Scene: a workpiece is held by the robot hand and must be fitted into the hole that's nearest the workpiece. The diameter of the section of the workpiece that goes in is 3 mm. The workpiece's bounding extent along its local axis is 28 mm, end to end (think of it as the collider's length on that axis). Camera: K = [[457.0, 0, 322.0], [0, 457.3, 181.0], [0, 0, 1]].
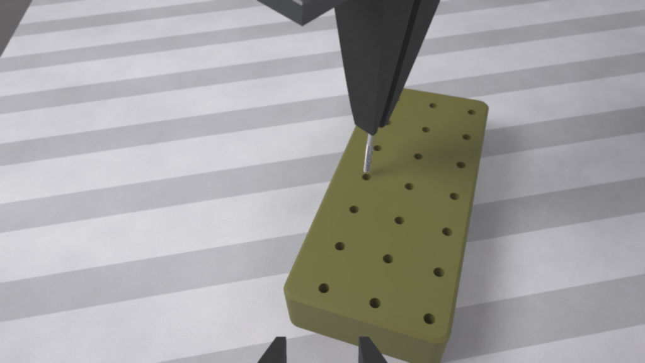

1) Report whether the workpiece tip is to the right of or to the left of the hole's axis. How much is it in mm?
0 mm

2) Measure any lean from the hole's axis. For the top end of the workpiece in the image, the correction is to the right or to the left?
left

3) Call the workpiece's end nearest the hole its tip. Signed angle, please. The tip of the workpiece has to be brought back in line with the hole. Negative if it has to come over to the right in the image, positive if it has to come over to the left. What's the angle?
-5°

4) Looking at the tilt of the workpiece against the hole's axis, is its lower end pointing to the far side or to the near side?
near side

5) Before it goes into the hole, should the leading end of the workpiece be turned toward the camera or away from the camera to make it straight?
away
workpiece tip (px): (366,170)
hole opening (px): (366,177)
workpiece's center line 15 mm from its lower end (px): (370,143)
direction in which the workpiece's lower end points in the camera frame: [-0.05, 0.75, 0.66]
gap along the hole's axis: 3 mm
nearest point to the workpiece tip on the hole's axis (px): (366,172)
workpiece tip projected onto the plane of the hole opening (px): (366,175)
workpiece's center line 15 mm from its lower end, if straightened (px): (367,146)
